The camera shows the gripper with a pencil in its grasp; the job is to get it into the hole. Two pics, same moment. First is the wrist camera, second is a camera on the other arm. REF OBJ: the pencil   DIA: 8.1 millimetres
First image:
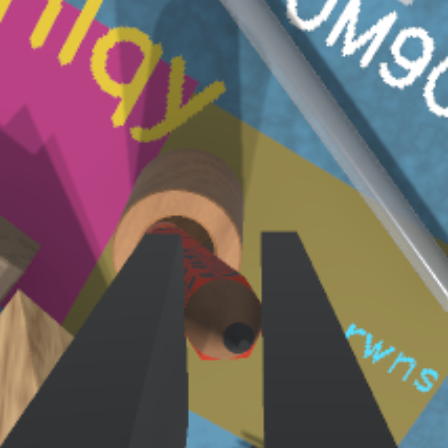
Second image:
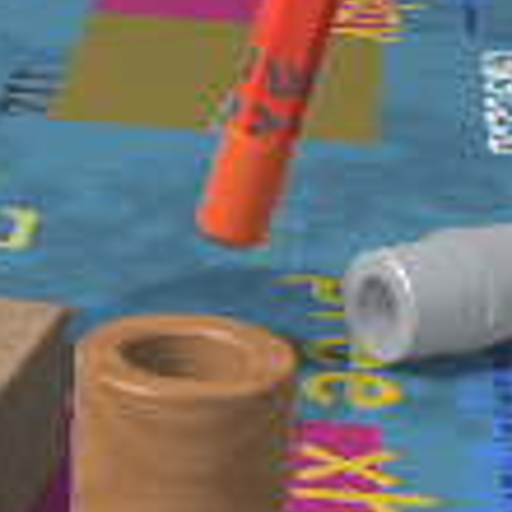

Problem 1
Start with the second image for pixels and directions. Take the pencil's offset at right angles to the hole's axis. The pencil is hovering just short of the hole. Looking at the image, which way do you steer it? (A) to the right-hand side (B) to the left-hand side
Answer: B

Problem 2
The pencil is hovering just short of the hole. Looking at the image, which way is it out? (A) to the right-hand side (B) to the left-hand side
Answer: A

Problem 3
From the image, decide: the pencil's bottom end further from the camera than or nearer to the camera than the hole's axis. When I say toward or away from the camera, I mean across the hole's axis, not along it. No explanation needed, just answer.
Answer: Further

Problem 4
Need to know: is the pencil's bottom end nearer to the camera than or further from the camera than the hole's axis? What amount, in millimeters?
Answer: 3.8 mm further

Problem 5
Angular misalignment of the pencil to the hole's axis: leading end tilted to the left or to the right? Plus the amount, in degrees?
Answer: 13° left

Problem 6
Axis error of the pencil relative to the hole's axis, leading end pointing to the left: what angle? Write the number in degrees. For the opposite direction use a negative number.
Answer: 13

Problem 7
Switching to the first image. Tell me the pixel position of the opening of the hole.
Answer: (176, 253)

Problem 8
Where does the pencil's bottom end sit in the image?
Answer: (163, 244)

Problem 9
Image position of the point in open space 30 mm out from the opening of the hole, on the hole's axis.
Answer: (166, 300)

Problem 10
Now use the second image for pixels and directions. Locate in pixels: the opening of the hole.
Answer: (187, 352)

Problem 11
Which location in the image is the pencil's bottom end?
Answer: (227, 237)

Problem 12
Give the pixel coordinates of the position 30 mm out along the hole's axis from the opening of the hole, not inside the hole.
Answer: (199, 97)

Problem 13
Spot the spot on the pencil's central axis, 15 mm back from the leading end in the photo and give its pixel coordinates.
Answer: (265, 115)

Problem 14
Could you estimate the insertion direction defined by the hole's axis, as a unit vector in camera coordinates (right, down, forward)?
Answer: [-0.08, 0.89, 0.44]

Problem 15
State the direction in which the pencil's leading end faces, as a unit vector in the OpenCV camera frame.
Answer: [-0.31, 0.85, 0.42]

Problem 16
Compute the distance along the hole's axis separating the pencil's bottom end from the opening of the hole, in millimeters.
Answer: 12.7

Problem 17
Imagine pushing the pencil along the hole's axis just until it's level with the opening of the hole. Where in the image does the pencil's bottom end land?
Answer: (221, 341)

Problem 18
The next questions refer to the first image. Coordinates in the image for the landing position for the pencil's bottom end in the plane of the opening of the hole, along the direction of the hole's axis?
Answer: (168, 226)

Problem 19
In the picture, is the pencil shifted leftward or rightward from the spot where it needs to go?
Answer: It's shifted leftward.

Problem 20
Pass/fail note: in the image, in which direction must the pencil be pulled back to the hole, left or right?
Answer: Right
